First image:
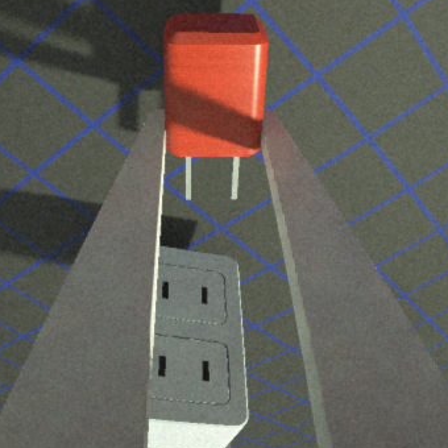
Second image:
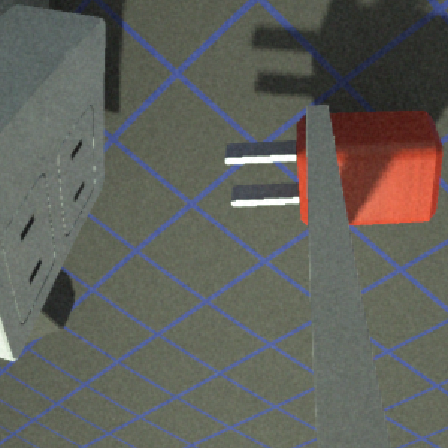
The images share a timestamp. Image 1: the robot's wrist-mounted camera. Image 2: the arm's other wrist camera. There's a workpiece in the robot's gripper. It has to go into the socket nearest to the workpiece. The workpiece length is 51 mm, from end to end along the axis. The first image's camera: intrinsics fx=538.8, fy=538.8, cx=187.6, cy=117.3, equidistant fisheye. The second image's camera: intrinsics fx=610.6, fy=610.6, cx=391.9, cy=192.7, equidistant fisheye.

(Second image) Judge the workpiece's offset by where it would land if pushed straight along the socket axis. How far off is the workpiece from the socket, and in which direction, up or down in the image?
6 mm up
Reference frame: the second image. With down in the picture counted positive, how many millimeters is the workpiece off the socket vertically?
-6 mm
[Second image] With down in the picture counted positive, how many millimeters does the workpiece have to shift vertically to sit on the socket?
6 mm
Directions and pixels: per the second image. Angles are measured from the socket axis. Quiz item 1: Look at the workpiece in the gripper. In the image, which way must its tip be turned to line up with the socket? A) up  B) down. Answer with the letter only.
A
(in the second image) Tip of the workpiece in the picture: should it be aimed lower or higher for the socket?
higher
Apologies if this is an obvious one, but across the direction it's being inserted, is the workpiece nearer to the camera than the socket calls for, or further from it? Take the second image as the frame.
further
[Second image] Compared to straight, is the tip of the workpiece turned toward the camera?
No
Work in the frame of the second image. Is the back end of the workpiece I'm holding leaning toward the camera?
Yes.
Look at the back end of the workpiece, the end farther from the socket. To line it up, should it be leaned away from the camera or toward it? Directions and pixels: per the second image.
Away
